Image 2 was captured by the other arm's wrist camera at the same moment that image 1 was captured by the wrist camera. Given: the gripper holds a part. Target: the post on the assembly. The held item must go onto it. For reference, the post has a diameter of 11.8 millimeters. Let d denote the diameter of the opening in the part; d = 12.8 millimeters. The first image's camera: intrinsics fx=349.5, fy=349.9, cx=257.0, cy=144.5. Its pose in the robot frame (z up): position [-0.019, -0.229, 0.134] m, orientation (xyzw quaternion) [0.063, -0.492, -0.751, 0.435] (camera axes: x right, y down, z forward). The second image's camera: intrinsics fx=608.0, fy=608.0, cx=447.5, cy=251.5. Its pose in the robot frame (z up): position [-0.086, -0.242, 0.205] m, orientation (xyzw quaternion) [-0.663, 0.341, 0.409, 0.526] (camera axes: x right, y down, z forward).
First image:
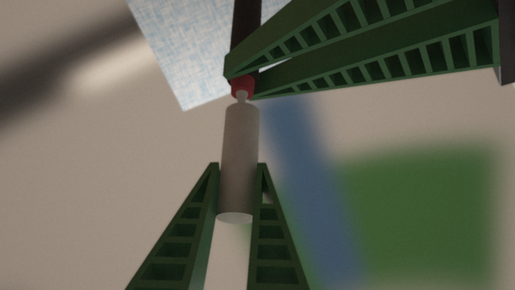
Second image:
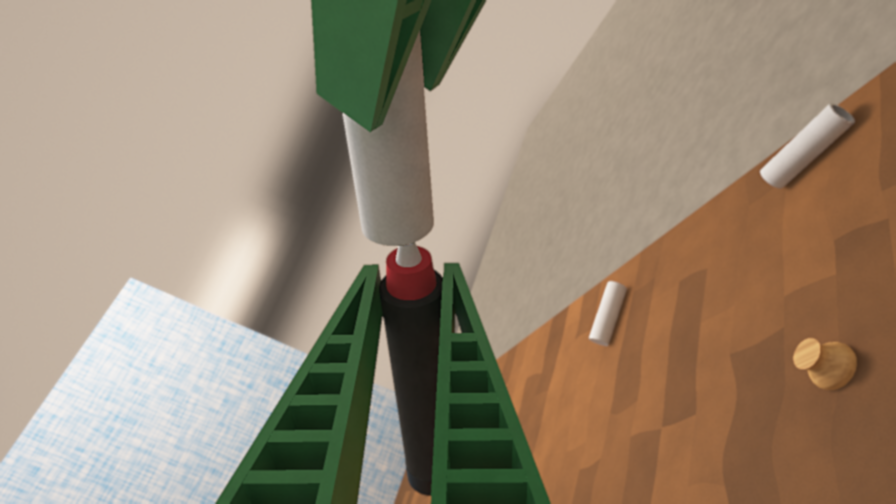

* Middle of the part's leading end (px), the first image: [242, 111]
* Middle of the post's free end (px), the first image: [241, 102]
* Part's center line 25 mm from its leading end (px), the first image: [239, 159]
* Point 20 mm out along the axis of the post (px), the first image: [238, 139]
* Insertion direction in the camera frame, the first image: [0.03, -0.88, 0.48]
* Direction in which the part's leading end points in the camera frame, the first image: [0.03, -0.88, 0.48]
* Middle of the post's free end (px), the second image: [406, 241]
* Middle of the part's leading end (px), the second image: [398, 225]
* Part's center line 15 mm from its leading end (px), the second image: [391, 165]
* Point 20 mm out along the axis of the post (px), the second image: [398, 163]
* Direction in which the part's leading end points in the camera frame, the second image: [0.05, 0.79, 0.61]
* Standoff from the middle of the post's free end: 4.7 mm
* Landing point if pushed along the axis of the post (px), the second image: [400, 242]
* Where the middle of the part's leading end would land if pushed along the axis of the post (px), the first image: [243, 103]
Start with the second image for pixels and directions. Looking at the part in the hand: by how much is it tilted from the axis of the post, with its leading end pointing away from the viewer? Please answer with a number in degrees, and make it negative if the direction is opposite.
0
